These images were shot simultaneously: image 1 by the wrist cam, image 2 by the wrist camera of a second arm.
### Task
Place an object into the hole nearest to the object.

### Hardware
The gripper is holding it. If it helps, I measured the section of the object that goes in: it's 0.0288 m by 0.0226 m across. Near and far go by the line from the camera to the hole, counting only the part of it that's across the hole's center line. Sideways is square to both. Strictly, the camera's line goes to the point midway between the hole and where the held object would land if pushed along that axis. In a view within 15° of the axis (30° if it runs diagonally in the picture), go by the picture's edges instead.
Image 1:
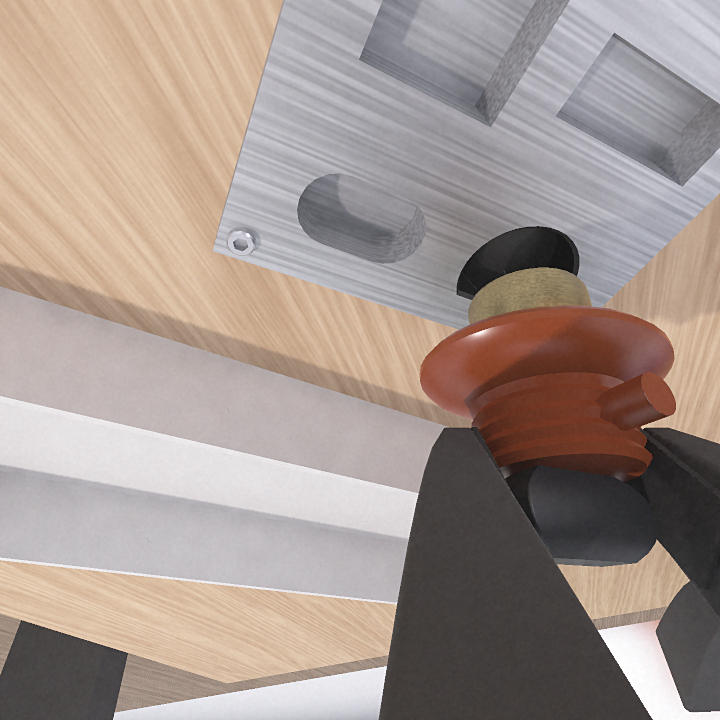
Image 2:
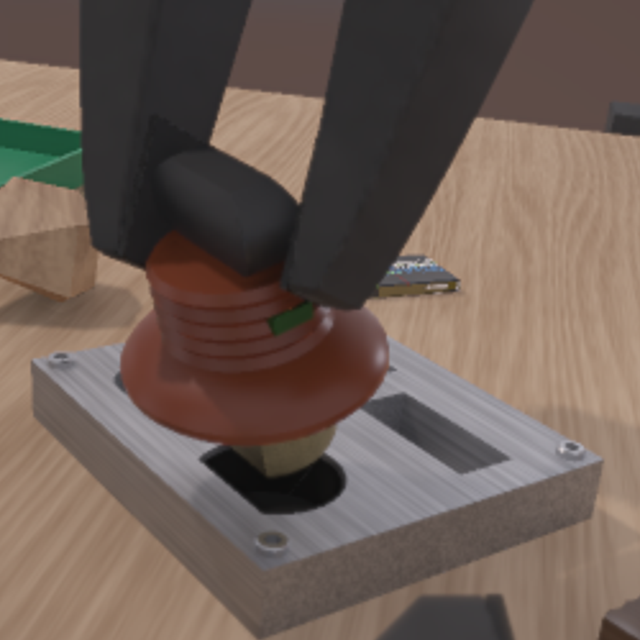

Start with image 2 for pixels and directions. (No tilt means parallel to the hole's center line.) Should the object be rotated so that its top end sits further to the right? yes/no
yes
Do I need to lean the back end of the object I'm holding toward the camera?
No.
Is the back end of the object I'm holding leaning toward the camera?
Yes.
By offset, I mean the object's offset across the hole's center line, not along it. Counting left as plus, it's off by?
1 mm
